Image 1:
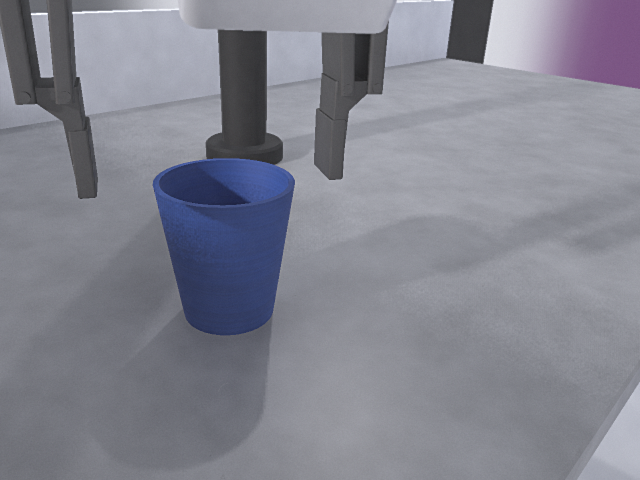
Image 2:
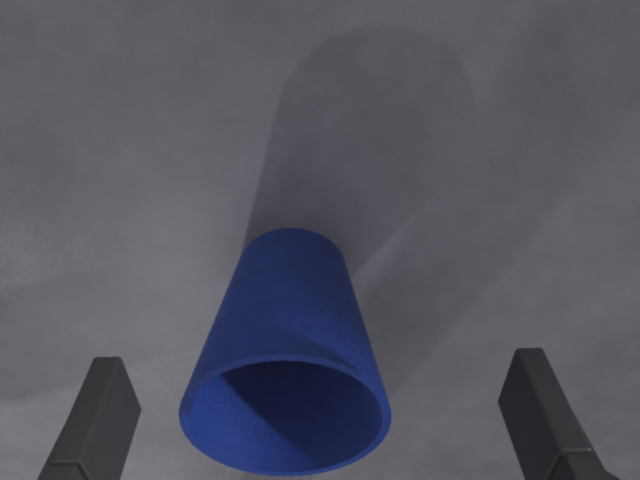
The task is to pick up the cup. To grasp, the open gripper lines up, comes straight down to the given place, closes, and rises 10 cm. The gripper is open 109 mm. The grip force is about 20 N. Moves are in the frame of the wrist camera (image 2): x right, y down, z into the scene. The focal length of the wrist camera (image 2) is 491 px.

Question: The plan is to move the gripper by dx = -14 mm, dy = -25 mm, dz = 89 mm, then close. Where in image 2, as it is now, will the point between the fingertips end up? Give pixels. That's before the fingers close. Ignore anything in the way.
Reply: (289, 273)

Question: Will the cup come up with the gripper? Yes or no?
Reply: Yes
